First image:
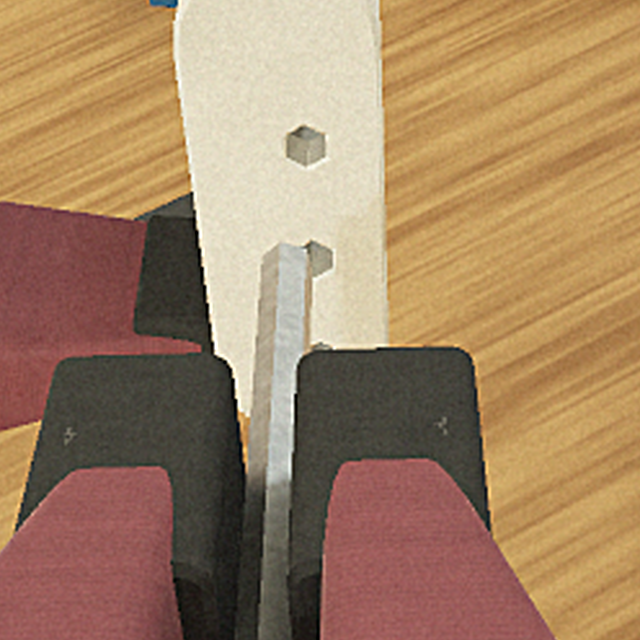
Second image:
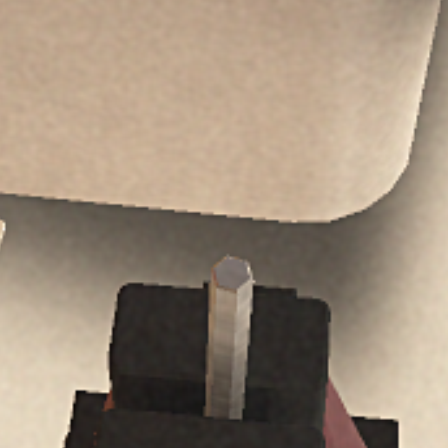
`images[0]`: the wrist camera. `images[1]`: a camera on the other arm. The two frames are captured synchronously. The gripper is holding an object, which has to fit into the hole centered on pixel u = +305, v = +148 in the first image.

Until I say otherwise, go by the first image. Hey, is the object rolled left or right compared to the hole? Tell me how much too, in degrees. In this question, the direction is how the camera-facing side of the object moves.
11 deg left

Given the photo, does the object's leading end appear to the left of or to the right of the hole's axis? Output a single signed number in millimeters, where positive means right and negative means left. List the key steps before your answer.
Tip at (287, 261), hole at (305, 148)
Gap along the axis ≈ 21.6 mm
Pushed straight in, it lands at (295, 100)
Its miss has a component of 12.2 px left
Scale that way ≈ 12.62 px/mm
Offset = 12.2 / 12.62 = 1.0 mm
Answer: -1.0

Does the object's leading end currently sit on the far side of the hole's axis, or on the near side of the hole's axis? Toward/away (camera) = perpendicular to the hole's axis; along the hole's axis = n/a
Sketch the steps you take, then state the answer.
The first image: tip at (287, 261), hole at (305, 148)
The second image: tip at (232, 273), hole at (184, 97)
Let g be the gap along the axis, d the offset away from the first image's camera, and s the offset to the right in the first image
s ≈ -1.0 mm
In the first image it looks 7.4 mm out along the axis: 0.51 g + 0.86 d + 0.01 s = 7.4
In the second image it looks 13.9 mm out along the axis: 0.61 g + 0.01 d - 0.79 s = 13.9
Solving: g = 21.6 mm, d = -4.2 mm
Answer: near side
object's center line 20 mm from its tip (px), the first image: (277, 462)
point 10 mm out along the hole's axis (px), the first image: (302, 217)
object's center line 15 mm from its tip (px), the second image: (226, 363)
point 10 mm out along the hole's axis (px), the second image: (183, 179)
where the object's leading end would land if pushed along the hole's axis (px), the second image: (242, 108)
